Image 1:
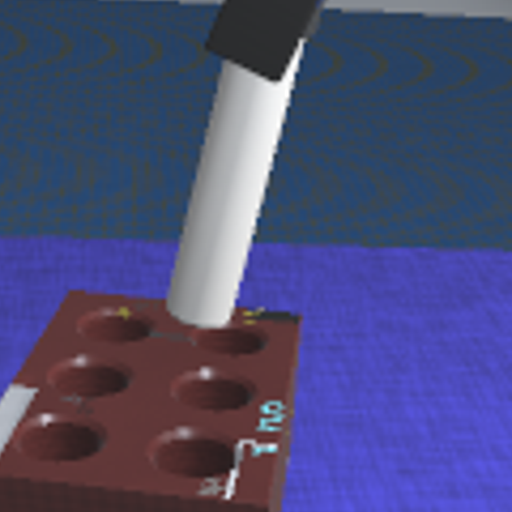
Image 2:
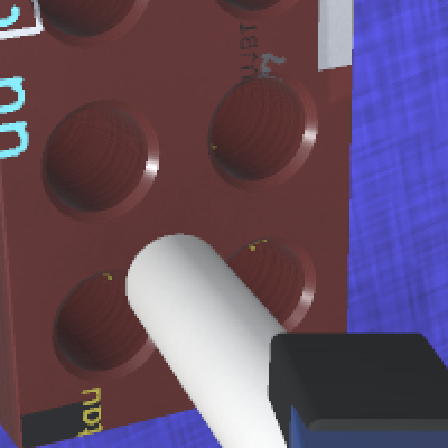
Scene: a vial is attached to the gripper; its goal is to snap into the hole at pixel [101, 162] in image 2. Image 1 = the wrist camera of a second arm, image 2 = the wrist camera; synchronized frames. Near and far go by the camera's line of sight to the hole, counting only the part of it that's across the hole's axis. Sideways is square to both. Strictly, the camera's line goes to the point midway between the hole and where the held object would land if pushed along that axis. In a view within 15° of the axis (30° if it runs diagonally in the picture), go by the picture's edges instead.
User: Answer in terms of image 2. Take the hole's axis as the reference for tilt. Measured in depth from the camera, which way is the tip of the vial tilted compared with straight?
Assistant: Away from the camera

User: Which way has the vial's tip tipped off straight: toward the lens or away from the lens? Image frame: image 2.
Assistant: Away from the lens, by 9°.

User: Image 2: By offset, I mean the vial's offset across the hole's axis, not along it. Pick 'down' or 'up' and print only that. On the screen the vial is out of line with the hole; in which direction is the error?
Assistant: down

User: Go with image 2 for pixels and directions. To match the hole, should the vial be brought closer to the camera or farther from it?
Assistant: Closer

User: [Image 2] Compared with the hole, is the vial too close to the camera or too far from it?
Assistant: Too far

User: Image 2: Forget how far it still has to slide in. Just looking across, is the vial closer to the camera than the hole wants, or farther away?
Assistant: farther away
